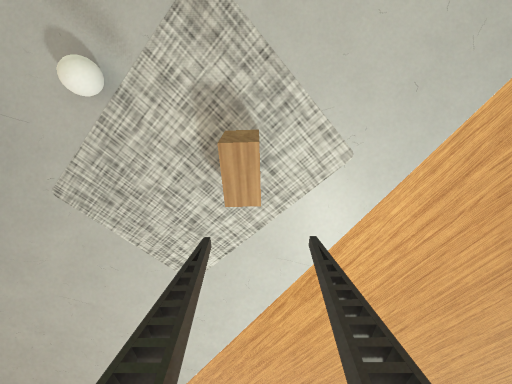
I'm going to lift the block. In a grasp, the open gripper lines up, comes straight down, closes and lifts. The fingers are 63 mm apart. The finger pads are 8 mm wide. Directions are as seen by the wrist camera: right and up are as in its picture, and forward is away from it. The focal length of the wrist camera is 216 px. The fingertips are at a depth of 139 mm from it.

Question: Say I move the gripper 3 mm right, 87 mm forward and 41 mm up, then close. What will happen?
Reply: A finger hits the block on the way in.

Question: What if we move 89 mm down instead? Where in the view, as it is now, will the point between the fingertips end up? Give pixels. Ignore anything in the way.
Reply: [259, 379]

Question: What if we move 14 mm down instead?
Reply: [259, 263]

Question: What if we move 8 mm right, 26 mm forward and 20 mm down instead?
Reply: [270, 260]

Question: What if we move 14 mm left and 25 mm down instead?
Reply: [238, 280]
